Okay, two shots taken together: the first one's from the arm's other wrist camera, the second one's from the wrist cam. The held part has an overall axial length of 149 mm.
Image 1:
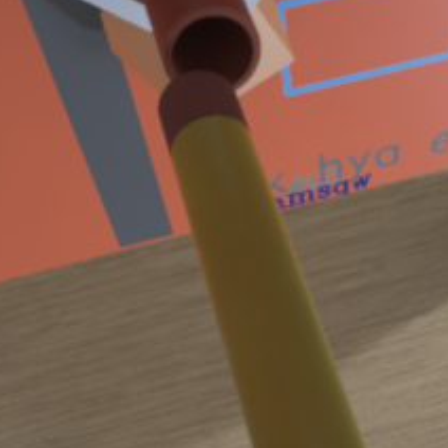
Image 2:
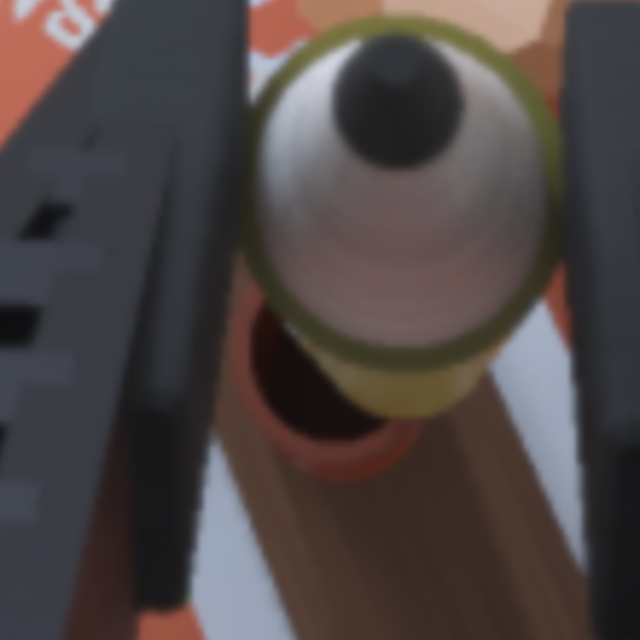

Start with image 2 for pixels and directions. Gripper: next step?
Tilt the held part's tail end 2 degrees toward the top of the picture, pivoting on its leading end. Move the held part 0.70 cm left and 0.12 cm toward the bottom of the picture. Then guide it straight in.
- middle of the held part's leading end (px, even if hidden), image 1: (197, 104)
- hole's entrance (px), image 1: (212, 55)
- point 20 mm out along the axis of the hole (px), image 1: (236, 120)
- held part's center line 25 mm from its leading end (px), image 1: (224, 187)
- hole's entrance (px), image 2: (333, 350)
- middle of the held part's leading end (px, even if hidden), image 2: (404, 328)
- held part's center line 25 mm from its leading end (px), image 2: (403, 310)
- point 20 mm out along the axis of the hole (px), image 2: (328, 329)
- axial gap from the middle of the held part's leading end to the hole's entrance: 0.80 cm
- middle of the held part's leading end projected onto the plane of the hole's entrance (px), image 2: (404, 336)
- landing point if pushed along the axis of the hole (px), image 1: (189, 79)
